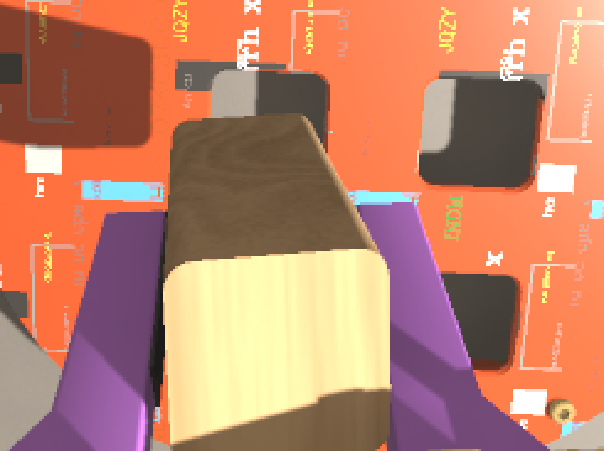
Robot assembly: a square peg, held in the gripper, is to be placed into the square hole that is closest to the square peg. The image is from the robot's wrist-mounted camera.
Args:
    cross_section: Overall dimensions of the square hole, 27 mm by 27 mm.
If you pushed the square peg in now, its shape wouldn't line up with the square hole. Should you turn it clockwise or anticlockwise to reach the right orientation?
Turn it clockwise.

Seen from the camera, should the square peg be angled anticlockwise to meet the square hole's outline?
No

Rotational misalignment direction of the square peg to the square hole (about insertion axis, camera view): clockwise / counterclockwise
counterclockwise

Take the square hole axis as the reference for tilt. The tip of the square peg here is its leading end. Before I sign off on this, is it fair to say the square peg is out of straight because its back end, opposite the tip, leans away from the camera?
No

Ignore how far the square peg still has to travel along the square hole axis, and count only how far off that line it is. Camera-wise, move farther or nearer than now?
Farther

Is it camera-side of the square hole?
Yes.

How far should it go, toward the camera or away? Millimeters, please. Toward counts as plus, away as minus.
-3.3 mm

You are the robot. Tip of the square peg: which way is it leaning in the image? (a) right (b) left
b

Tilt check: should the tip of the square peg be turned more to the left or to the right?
right

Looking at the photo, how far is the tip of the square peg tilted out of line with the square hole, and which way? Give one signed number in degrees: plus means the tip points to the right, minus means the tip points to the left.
-5.9°

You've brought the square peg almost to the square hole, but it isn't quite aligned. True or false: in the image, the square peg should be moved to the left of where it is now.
False
